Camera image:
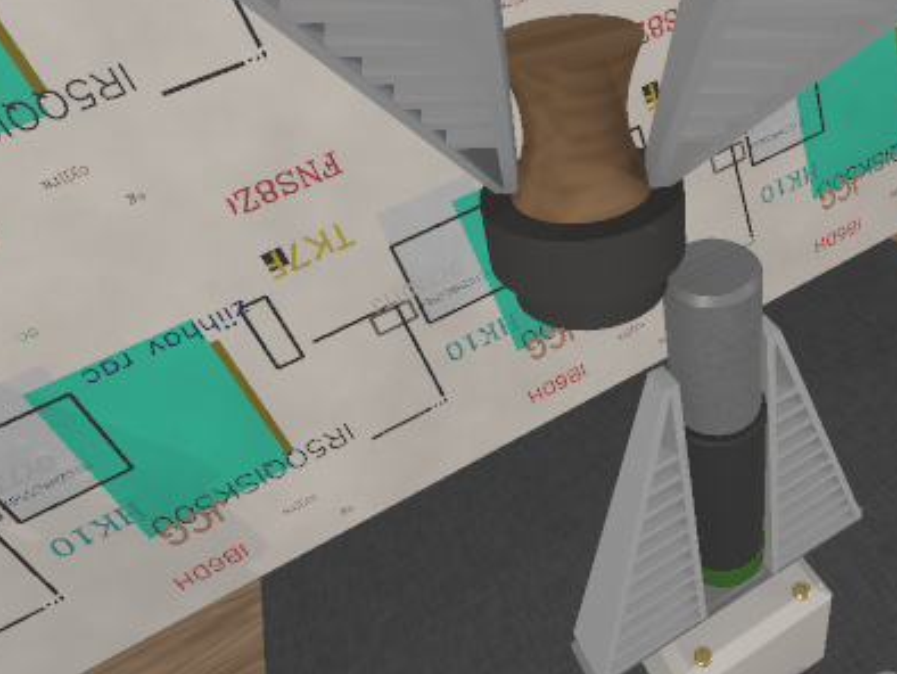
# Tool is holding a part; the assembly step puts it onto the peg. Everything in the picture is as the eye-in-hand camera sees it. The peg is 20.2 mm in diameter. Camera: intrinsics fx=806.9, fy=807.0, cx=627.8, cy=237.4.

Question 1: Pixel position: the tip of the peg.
(711, 266)

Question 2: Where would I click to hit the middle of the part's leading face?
(591, 283)

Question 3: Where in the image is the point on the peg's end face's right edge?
(754, 261)

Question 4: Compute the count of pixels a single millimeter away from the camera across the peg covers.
3.4

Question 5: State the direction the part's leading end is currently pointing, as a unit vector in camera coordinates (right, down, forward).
[0.06, 0.85, 0.53]

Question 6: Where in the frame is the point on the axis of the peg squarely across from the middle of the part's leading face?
(710, 244)

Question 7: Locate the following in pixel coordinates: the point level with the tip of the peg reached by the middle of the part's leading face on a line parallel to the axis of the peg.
(595, 304)

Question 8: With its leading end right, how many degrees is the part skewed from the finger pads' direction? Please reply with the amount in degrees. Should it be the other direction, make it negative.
4

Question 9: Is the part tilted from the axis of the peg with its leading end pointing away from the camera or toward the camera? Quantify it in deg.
Toward, 7°

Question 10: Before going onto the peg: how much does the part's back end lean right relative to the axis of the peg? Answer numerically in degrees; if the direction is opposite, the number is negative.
2

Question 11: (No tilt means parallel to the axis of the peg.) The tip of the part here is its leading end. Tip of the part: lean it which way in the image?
Right

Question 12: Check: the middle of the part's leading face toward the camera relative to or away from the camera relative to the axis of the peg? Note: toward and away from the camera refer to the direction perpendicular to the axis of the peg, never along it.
Toward

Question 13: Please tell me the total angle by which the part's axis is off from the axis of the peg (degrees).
8°
